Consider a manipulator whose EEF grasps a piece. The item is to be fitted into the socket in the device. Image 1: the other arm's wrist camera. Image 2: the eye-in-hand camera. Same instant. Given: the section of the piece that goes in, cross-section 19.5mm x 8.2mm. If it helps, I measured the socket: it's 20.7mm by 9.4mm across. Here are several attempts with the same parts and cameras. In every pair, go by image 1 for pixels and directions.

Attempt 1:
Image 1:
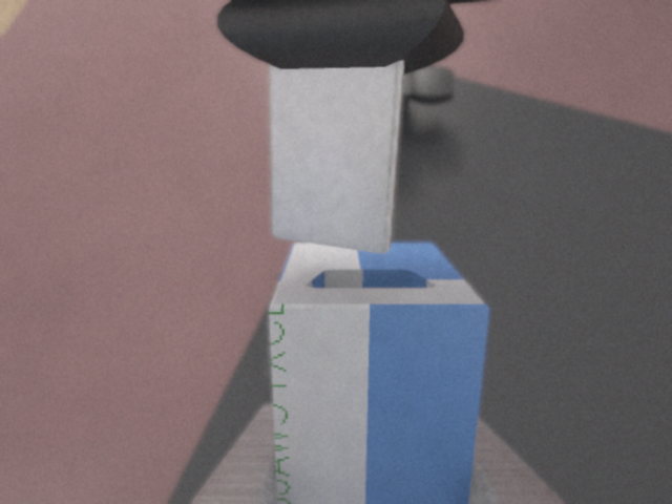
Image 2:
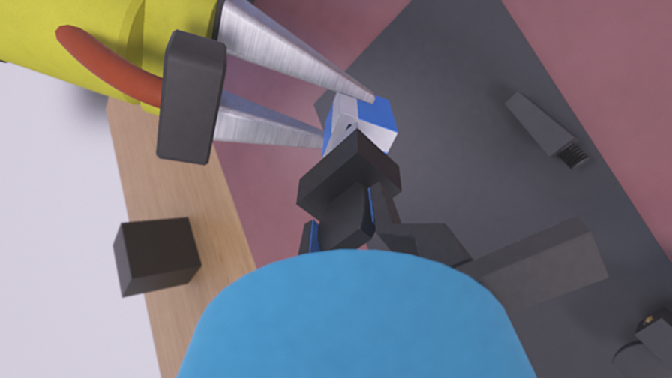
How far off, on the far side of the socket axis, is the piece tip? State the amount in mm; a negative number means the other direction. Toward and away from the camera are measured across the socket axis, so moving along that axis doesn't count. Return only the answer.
-3.1
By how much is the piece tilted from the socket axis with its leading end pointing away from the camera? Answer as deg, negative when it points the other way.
0
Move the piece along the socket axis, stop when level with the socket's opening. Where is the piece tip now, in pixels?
[335, 284]
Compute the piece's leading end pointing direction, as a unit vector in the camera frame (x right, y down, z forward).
[-0.04, 0.96, 0.27]

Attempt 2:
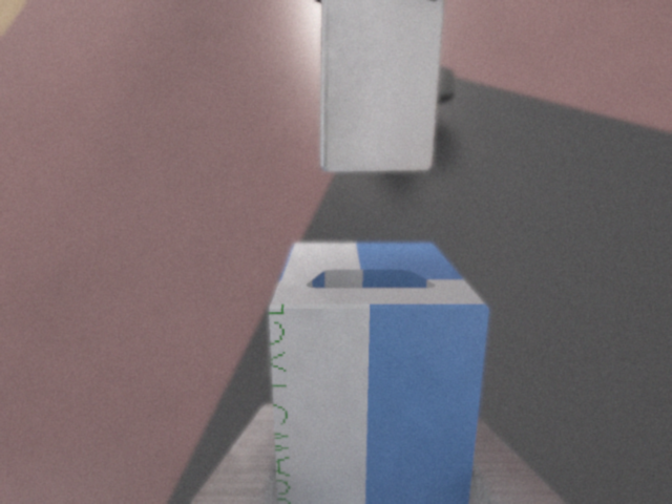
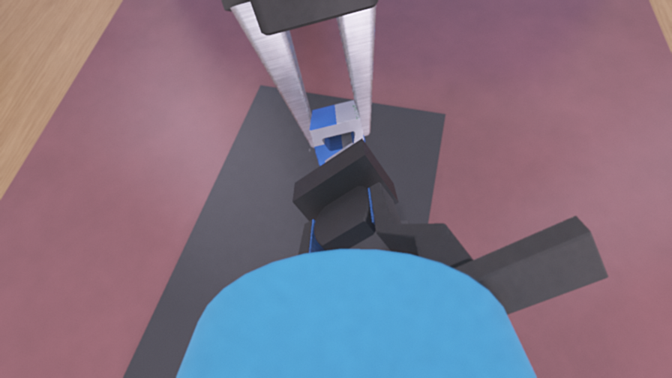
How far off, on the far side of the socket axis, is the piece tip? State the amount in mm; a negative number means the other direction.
3.3
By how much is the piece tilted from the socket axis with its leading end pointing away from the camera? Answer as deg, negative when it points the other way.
0
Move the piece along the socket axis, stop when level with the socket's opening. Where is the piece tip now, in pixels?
[367, 271]
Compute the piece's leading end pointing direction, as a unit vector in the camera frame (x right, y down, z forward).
[-0.02, 0.96, 0.27]

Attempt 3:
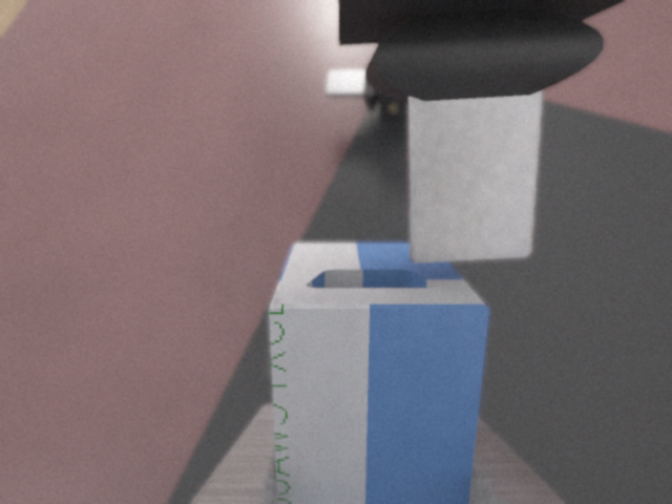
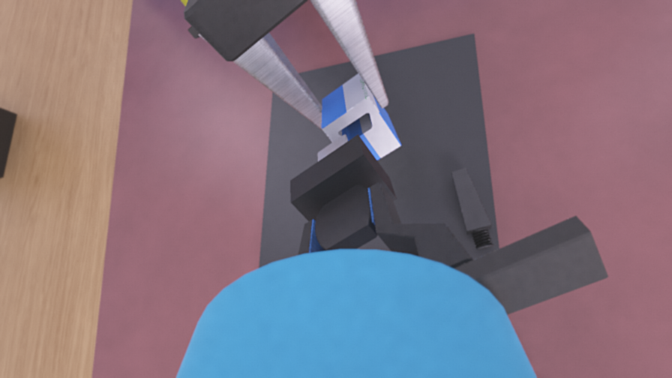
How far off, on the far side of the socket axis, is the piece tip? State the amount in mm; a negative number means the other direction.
4.4
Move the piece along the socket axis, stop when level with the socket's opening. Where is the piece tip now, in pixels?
[462, 275]
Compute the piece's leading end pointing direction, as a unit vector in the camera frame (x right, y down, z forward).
[0.05, 0.96, 0.27]

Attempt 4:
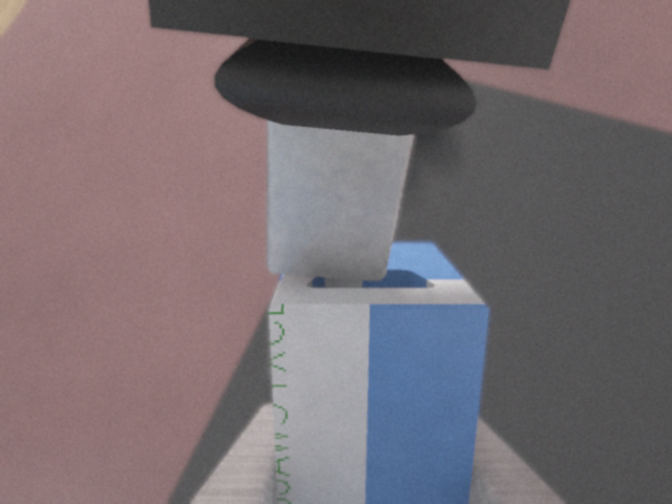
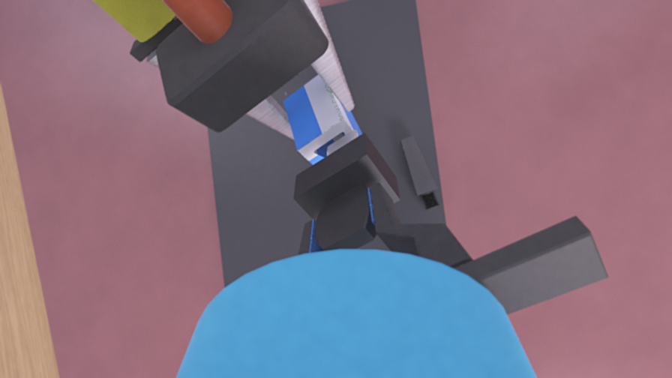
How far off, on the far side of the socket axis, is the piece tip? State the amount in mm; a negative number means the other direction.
1.3
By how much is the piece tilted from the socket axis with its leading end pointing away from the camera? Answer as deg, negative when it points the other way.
19
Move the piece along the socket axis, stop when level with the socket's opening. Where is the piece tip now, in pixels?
[326, 275]
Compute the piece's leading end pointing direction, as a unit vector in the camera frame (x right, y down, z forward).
[-0.10, 0.82, 0.56]
